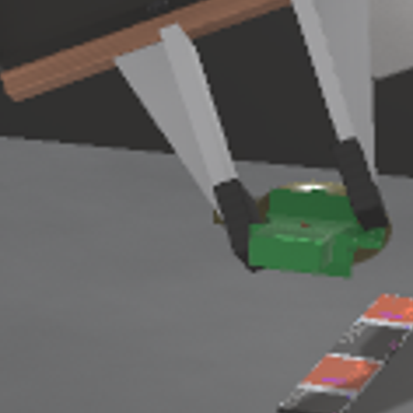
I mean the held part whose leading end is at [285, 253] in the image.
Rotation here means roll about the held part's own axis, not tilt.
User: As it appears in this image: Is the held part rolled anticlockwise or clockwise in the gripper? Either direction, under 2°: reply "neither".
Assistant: clockwise
